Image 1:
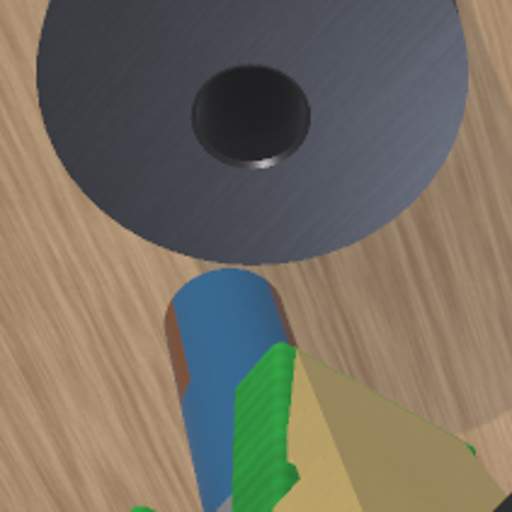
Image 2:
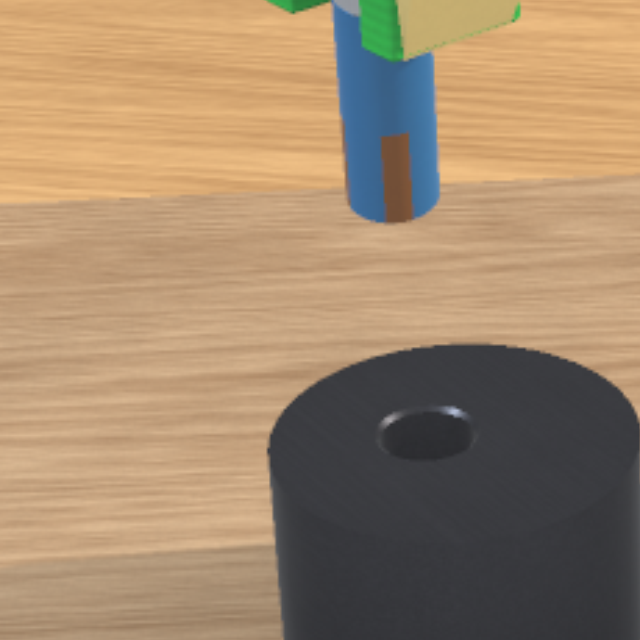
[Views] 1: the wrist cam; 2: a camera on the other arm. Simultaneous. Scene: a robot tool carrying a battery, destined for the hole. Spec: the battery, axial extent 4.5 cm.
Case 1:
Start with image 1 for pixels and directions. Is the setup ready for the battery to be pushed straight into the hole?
No. Tilt the battery's back end 9.9° to the left and 3.8° away from the viewer, pivoting on its leading end. Shift the battery 2.0 mm to the right and 3.4 mm toward the viewer. Then slide it straight in.
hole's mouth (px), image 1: (250, 117)
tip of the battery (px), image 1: (223, 318)
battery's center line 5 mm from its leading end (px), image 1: (232, 350)
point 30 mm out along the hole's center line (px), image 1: (248, 292)
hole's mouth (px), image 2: (427, 432)
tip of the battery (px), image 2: (393, 197)
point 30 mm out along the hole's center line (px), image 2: (415, 202)
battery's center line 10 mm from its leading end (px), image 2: (388, 125)
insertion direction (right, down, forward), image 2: [0.01, 0.90, 0.43]
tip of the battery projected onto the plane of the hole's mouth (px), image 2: (405, 419)
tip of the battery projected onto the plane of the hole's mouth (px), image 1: (230, 145)
